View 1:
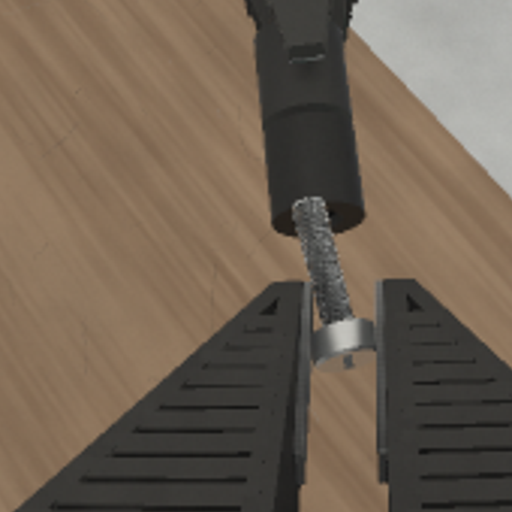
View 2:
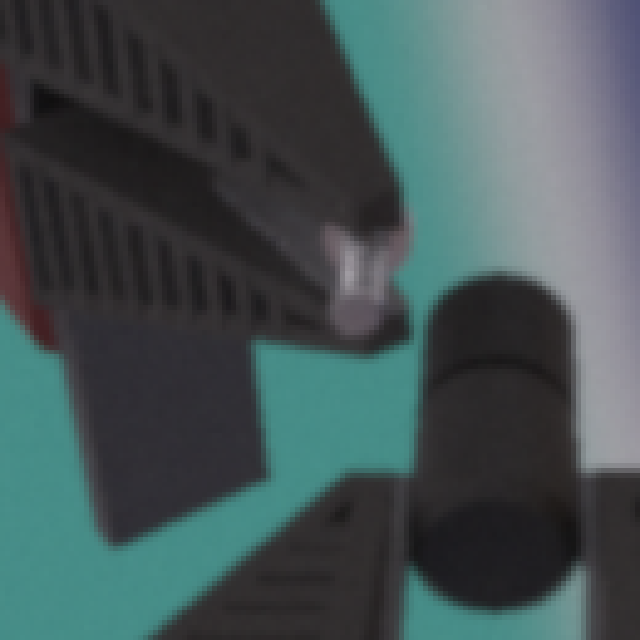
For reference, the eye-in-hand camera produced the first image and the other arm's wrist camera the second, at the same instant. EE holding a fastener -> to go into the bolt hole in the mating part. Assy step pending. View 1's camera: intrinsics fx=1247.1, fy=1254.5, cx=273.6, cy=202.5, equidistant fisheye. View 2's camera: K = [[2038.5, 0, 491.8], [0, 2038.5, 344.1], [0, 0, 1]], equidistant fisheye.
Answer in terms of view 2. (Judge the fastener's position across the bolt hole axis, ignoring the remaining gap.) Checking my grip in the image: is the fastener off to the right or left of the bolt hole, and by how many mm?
Left, 11.3 mm

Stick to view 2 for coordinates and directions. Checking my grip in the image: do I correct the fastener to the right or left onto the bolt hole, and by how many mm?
Right, 11.3 mm

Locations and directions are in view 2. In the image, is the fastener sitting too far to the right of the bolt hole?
No

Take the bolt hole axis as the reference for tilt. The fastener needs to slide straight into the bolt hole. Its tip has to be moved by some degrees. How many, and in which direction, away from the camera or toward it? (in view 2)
8 degrees, away from the camera.

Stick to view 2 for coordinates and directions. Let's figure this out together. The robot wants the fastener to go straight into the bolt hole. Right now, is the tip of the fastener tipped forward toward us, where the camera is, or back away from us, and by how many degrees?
Forward toward us, 8 degrees.

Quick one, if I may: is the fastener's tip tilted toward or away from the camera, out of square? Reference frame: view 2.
Toward
